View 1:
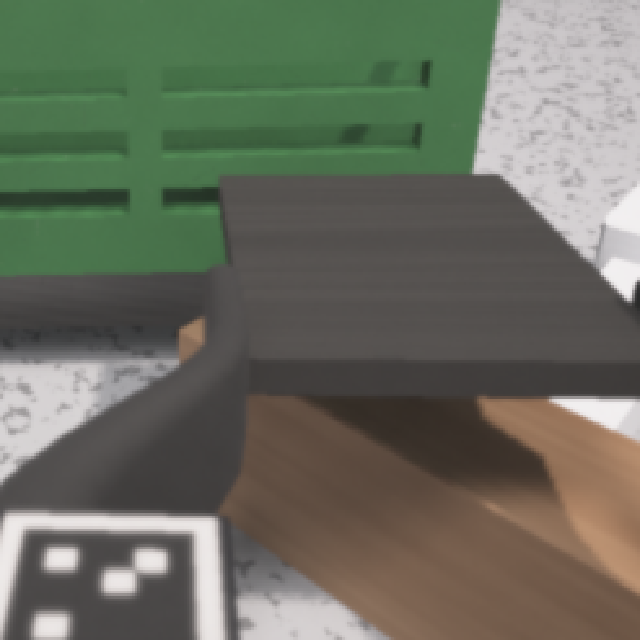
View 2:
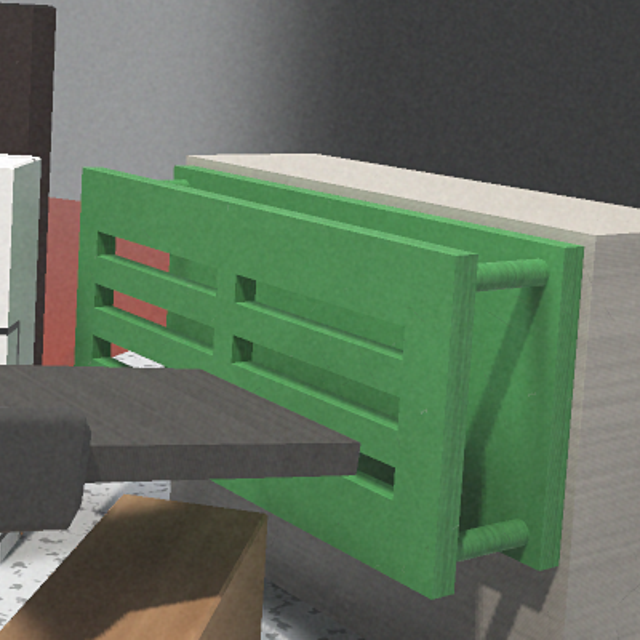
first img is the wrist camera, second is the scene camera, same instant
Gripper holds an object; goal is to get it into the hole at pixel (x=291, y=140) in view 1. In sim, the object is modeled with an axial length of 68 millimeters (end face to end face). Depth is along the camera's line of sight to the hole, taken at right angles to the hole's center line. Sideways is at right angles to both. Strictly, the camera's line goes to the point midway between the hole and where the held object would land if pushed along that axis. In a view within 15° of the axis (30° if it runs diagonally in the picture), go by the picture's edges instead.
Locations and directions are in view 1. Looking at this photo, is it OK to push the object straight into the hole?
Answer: Not yet. Tilt the object's rear end 7° away from the camera, pivoting on its leading end. Shift the object 7 mm left and 7 mm towards the camera. Then slide it straight in.
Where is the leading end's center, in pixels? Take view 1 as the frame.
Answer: (356, 188)
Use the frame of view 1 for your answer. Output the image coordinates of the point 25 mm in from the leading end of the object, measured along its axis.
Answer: (385, 240)
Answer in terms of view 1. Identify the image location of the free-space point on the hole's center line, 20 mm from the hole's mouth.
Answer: (308, 184)
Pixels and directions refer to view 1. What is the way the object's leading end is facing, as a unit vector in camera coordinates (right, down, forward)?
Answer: [0.07, -0.37, 0.93]
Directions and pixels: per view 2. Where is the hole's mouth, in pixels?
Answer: (308, 378)
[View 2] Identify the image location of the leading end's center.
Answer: (272, 417)
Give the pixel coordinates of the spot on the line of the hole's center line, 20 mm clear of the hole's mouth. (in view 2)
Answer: (224, 390)
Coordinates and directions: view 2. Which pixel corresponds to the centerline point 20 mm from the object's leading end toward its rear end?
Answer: (179, 417)
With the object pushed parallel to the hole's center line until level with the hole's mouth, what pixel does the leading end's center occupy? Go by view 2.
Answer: (340, 407)
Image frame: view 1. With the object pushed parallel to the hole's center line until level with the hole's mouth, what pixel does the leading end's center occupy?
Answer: (339, 153)
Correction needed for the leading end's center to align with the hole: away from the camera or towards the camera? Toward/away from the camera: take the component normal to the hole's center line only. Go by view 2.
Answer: away
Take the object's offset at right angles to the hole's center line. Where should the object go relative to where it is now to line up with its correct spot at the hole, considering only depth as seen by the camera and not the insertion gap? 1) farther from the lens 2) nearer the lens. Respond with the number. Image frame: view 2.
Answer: 1
